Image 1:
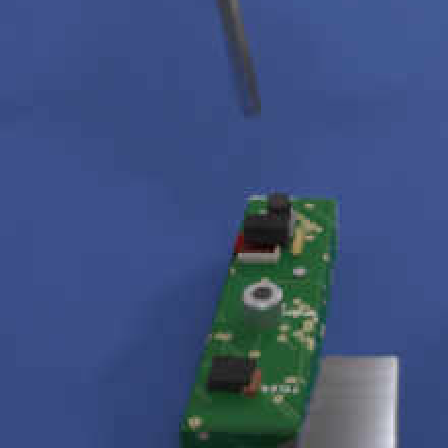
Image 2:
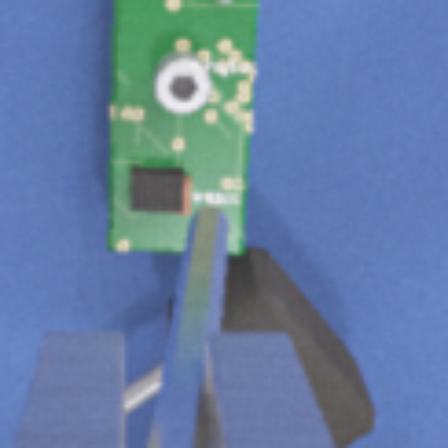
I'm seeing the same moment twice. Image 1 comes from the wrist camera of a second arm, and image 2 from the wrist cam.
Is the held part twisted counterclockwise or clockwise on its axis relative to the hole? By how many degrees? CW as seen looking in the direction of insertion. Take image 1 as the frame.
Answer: Can't tell exactly from this view: probably between 10° clockwise and 22° counterclockwise. I'd look again from closer, or from another side.
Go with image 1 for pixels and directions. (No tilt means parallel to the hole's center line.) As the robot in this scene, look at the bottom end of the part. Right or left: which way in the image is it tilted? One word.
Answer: right
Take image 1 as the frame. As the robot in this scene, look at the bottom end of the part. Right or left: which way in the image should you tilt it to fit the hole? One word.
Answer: left
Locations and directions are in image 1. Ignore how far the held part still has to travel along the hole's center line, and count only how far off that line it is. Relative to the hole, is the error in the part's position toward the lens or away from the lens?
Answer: Toward the lens
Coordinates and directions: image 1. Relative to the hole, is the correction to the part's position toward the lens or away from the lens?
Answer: Away from the lens
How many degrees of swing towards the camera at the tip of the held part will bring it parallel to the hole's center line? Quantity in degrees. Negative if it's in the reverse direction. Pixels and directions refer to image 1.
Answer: -2
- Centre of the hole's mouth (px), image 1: (262, 293)
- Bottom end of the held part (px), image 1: (251, 113)
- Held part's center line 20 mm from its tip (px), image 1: (231, 21)
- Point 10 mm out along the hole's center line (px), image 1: (259, 257)
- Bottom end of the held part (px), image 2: (209, 221)
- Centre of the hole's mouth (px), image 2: (183, 87)
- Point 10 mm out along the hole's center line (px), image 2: (186, 108)
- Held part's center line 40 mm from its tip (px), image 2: (179, 442)
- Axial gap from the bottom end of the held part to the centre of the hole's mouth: 46.2 mm
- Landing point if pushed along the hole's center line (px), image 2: (186, 95)
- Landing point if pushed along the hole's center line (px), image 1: (263, 297)
